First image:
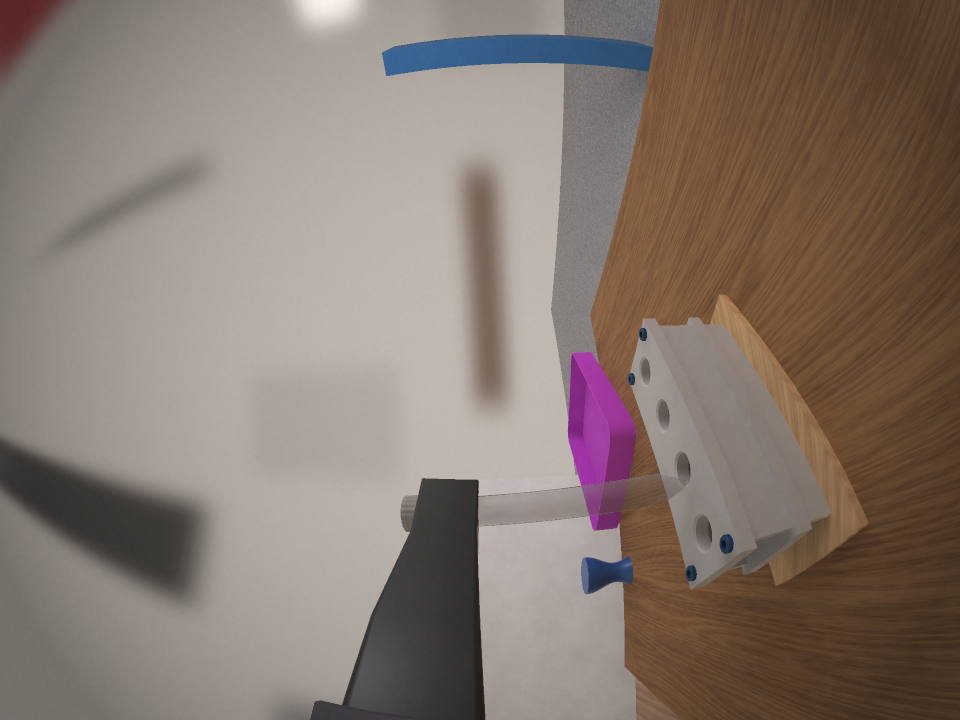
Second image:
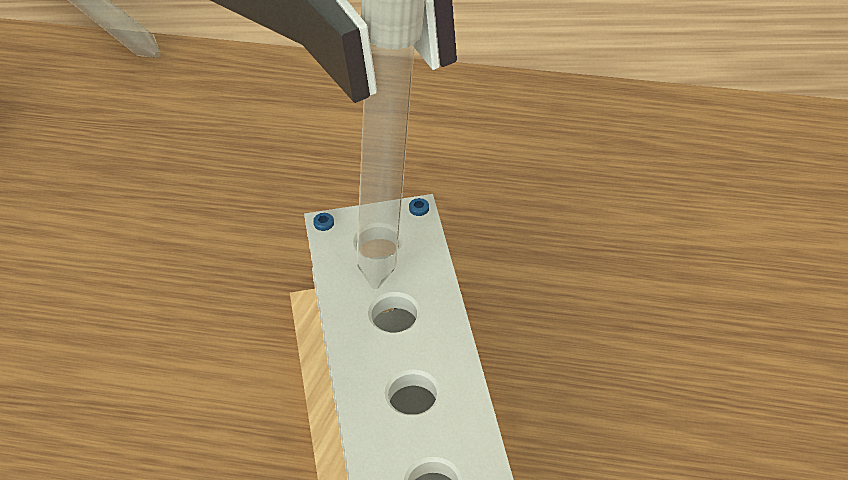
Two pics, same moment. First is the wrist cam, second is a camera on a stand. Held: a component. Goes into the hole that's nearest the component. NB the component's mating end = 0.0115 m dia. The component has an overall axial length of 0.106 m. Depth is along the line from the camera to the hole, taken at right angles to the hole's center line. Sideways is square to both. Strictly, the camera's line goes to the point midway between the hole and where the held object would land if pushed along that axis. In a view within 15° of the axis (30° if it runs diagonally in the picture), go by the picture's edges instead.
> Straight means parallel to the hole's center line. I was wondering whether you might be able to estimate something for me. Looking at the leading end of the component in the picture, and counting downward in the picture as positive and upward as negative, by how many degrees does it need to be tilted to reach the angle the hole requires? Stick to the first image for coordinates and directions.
+3°

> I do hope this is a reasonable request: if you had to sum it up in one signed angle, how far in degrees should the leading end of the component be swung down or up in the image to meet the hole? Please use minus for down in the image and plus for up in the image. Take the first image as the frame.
-3°

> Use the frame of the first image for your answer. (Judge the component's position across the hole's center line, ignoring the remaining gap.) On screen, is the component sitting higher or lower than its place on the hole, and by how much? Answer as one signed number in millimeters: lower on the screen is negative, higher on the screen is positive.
-6 mm

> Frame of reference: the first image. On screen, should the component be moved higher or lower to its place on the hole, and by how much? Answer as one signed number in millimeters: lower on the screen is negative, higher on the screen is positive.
+6 mm

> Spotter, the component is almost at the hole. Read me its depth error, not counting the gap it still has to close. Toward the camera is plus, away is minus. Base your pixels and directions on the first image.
+8 mm

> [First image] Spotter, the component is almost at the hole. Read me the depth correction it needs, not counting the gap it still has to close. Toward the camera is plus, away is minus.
-8 mm

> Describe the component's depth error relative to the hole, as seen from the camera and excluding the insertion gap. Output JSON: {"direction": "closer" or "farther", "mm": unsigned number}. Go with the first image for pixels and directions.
{"direction": "closer", "mm": 8}

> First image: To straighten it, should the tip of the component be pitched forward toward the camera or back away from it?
The tip should be pitched back away from the camera.

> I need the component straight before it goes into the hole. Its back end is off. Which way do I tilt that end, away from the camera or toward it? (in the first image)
Toward the camera.

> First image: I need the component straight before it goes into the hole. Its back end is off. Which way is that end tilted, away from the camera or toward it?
Away from the camera.
